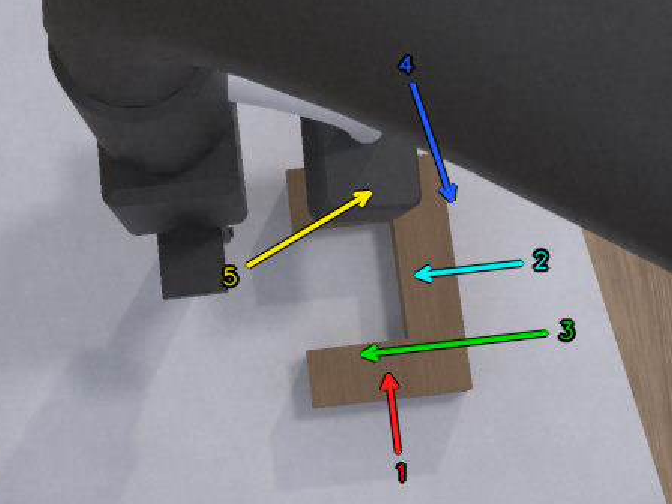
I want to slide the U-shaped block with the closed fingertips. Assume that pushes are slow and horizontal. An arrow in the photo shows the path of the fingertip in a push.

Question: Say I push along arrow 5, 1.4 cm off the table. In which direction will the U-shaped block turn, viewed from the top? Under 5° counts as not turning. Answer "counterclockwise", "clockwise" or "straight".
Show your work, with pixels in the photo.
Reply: The push goes from (248, 265) to (369, 193).
In the photo, it goes mostly right.
The center of mass is at (390, 279).
The push's line passes above the center of mass.
Pushing right, above the center of mass, turns it clockwise.
Answer: clockwise
